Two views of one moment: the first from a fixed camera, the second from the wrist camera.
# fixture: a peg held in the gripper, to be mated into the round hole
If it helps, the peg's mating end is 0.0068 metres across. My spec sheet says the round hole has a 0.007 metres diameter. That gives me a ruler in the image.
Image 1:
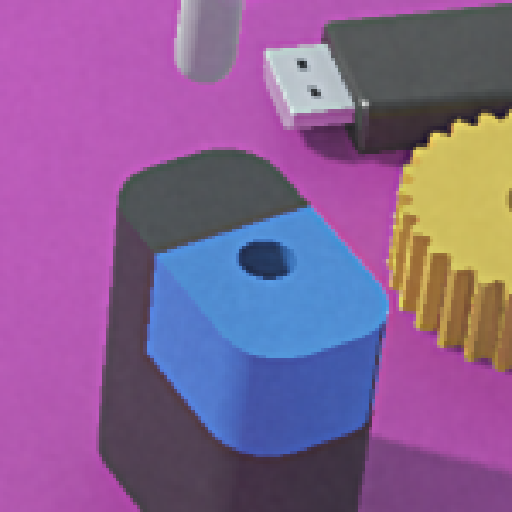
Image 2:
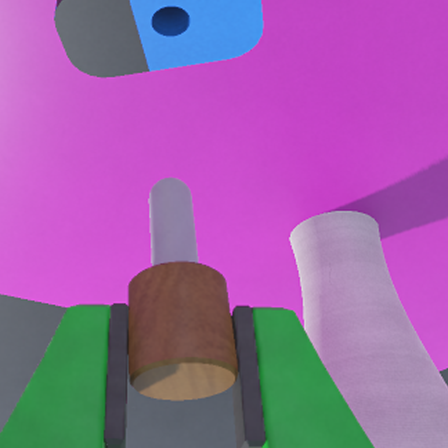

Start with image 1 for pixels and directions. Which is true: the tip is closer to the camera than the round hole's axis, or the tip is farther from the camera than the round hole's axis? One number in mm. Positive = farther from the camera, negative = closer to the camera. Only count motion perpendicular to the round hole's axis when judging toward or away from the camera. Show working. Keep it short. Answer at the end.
Image 1: tip at [202, 76], round hole at [266, 259]
Image 2: tip at [169, 181], round hole at [170, 21]
Let g be the gap along the axis, d the offset away from image 1's camera, and s the offset to the right in image 1
s ≈ -9.5 mm
In image 1 it looks 19.2 mm out along the axis: 0.76 g + 0.65 d + 0.01 s = 19.2
In image 2 it looks -1.6 mm across the axis (right is positive): -0.89 d + 0.45 s = -1.6
Solving: g = 28.0 mm, d = -3.0 mm
Answer: -3.0
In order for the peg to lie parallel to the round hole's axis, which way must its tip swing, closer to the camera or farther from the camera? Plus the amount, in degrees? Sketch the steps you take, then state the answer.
Tip at [202, 76]
10 mm back along its center line: [212, 5]
If it were straight, that would be at [209, 4]
The difference has a component of 0.9 px closer to the camera
At about 5.55 px/mm, that's 0.9 / 5.55 = 0.2 mm
Its rear end leans asin(0.2 / 10) = 1° that way, so its tip points farther from the camera
Answer: closer, 1°
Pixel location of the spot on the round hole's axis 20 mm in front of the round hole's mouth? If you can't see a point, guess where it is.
[283, 125]
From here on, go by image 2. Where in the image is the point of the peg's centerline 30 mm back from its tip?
[183, 369]
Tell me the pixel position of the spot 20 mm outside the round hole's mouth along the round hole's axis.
[175, 103]
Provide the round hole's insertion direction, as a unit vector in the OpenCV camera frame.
[-0.01, -0.76, 0.65]
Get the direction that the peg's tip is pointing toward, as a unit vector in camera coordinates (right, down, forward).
[-0.04, -0.74, 0.67]
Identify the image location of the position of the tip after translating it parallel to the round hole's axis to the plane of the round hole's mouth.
[164, 62]
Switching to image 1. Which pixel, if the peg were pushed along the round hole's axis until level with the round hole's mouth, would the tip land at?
[182, 267]
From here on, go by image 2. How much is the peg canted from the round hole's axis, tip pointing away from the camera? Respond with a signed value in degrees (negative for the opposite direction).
1
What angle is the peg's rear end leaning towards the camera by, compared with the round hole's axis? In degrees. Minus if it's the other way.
1
